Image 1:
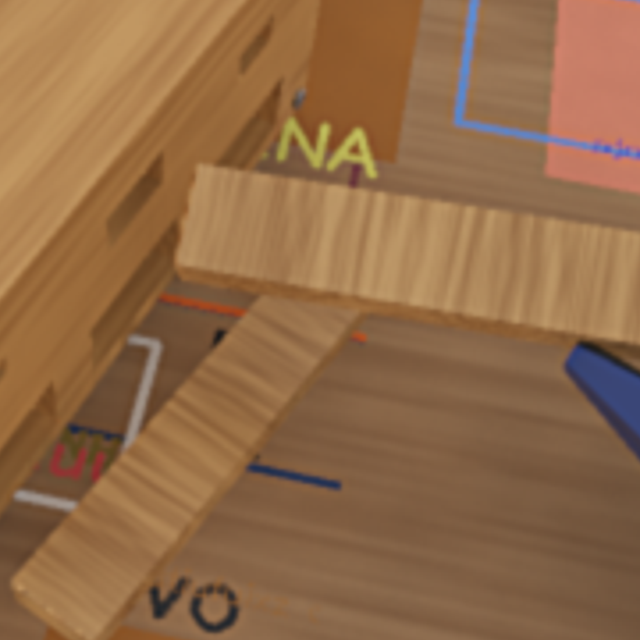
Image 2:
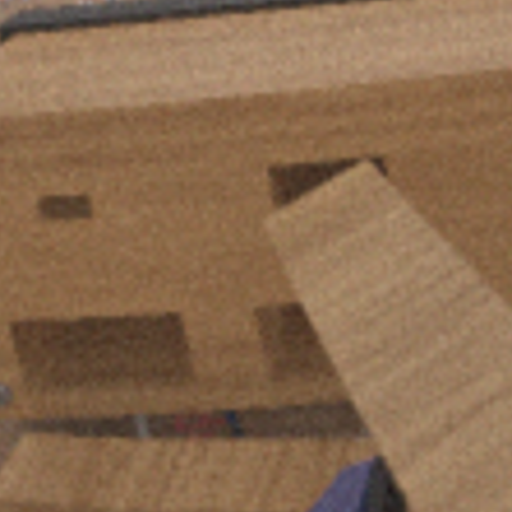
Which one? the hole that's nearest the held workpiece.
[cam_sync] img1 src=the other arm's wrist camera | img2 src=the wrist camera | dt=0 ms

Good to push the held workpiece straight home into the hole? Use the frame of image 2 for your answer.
No. Swing the held workpiece's rear end 14 deg left and 9 deg away from the camera, pivoting on its tip. Turn it 20 deg clockwise, as seen from its rear end. Then guide it straight in.
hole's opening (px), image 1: (136, 199)
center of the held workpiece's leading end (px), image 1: (187, 222)
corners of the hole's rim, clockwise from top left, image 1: (163, 147), (163, 181), (108, 251), (107, 218)
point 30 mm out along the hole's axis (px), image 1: (284, 268)
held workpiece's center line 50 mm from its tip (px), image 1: (472, 269)
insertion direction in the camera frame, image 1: [-0.87, -0.44, 0.24]
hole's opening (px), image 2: (329, 186)
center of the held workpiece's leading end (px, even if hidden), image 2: (326, 212)
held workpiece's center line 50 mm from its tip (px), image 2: (415, 336)
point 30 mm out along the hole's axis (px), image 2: (318, 268)
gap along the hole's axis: 1.06 cm
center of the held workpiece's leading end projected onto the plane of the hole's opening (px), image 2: (330, 186)
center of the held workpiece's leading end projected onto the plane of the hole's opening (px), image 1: (136, 198)
